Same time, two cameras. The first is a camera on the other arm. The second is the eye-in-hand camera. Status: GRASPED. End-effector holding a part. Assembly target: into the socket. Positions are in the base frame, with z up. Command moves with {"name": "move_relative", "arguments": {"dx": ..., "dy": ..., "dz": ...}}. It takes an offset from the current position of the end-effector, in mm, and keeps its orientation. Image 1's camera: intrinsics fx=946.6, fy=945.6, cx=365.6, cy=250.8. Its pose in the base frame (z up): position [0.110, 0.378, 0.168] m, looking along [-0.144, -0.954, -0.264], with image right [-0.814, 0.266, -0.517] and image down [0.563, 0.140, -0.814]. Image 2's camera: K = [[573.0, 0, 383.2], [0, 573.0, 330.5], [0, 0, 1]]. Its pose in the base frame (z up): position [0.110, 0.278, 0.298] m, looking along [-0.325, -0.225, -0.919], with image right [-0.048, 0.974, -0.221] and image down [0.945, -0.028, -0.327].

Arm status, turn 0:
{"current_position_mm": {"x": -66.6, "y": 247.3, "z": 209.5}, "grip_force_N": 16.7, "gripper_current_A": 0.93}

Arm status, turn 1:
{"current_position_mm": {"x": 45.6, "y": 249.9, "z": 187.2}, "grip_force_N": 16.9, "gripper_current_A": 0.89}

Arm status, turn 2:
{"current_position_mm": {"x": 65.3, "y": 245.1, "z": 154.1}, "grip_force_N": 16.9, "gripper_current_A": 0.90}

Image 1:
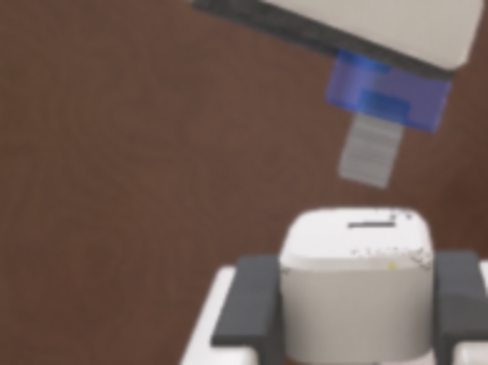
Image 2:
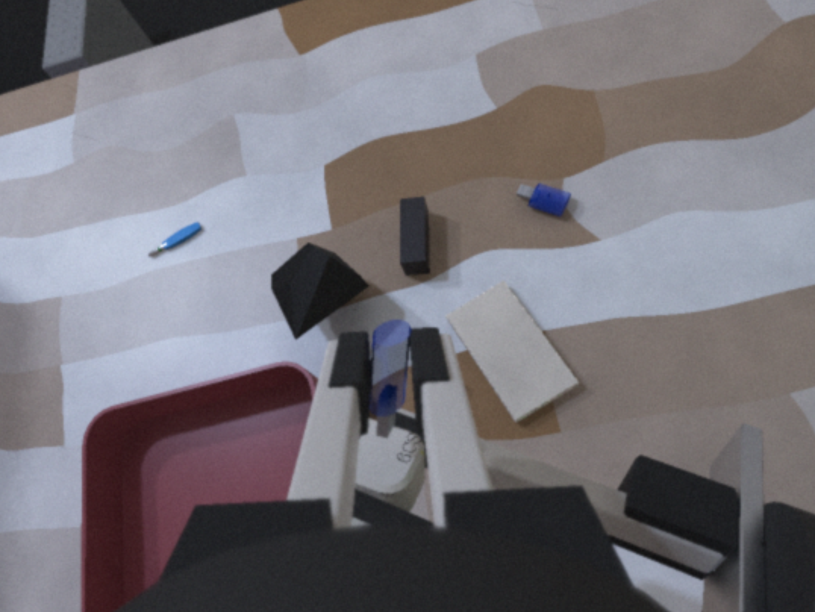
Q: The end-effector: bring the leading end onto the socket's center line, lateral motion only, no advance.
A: {"name": "move_relative", "arguments": {"dx": -4.5, "dy": -11.1, "dz": -1.2}}
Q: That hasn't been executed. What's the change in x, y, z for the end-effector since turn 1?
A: {"x": 19.7, "y": -4.8, "z": -33.1}
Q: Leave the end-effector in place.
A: {"name": "move_relative", "arguments": {"dx": 0.0, "dy": 0.0, "dz": 0.0}}
